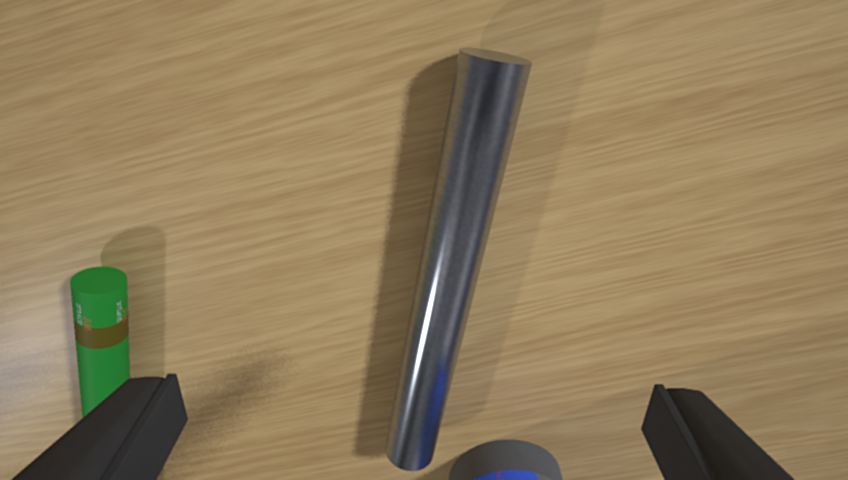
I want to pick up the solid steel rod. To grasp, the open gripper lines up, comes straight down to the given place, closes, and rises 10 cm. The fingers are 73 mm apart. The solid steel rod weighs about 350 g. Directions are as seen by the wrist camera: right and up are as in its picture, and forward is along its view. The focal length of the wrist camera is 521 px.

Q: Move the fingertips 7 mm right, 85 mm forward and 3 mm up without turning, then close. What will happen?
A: It slips out of the fingers as they lift.

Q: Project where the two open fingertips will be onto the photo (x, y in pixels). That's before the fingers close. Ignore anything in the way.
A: [328, 306] and [556, 311]

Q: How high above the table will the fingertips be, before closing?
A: 16 mm

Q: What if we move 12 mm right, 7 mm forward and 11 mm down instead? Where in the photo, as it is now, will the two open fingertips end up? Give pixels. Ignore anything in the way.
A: [271, 447] and [695, 455]
